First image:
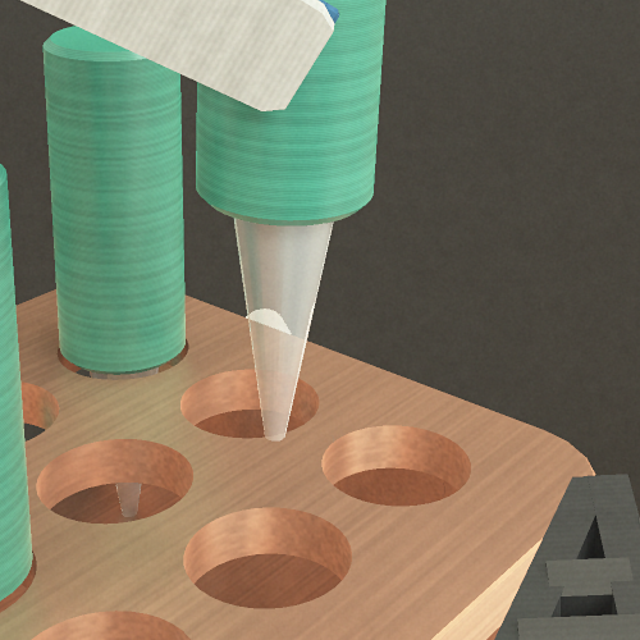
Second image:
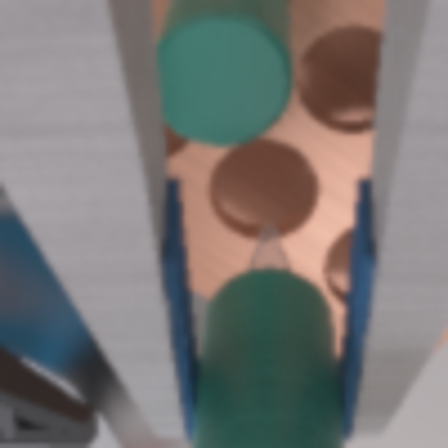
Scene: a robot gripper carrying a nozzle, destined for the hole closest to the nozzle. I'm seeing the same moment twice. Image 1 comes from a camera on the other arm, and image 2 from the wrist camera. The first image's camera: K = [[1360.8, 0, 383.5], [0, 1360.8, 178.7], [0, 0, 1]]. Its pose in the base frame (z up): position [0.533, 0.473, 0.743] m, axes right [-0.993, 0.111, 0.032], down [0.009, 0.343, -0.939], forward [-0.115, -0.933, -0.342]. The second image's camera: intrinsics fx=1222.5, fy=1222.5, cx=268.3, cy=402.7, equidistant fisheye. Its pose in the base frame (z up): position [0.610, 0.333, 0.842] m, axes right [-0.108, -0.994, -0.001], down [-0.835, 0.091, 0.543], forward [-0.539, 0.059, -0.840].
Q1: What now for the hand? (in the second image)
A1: It's lined up and straight, so slide it straight in.
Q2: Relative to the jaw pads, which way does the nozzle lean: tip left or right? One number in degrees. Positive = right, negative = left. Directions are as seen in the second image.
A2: 0
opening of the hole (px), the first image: (268, 555)
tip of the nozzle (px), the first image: (274, 435)
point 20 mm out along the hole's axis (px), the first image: (268, 398)
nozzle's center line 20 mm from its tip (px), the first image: (281, 269)
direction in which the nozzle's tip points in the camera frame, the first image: [-0.06, 0.94, 0.34]
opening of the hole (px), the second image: (264, 190)
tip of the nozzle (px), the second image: (269, 230)
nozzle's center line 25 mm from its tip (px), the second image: (269, 309)
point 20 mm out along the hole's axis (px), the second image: (263, 240)
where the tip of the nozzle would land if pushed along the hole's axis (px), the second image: (269, 194)
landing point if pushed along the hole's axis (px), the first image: (274, 550)
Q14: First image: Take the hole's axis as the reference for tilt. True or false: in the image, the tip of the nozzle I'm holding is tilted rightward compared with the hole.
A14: False
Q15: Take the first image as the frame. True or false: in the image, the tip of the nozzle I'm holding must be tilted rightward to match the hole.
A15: True
